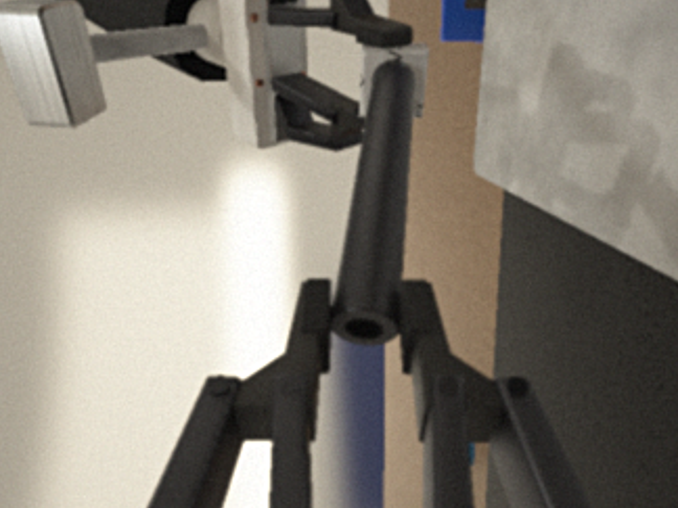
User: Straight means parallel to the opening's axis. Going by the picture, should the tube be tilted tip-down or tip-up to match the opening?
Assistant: tip-down

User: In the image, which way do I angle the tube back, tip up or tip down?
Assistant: Tip down

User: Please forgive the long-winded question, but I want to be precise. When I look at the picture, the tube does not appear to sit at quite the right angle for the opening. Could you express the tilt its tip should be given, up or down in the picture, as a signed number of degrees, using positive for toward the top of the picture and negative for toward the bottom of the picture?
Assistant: -16°

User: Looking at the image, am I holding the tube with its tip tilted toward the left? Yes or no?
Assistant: No

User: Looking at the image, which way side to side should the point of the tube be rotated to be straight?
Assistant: Left
